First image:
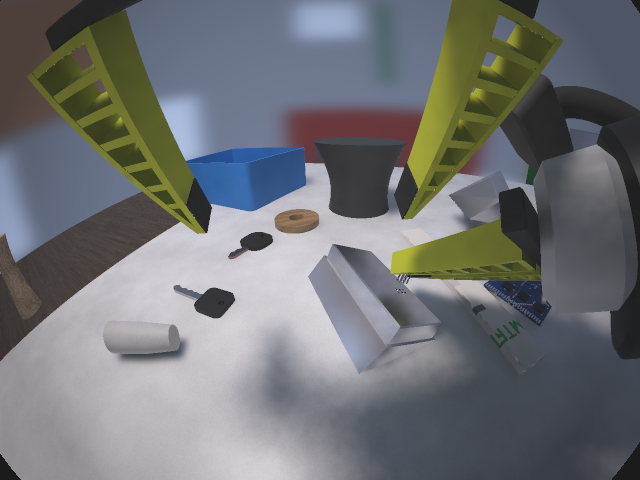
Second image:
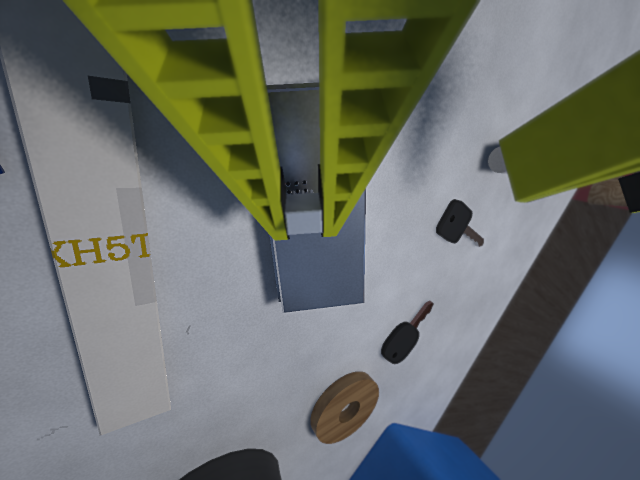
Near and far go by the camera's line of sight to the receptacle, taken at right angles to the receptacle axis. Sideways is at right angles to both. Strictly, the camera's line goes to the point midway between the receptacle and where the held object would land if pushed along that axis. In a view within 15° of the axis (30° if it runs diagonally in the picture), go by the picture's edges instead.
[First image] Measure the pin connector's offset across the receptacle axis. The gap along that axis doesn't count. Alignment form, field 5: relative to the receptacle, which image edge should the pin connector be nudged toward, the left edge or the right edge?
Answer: Right edge

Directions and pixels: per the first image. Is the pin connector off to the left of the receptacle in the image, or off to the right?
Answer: It's off to the left.
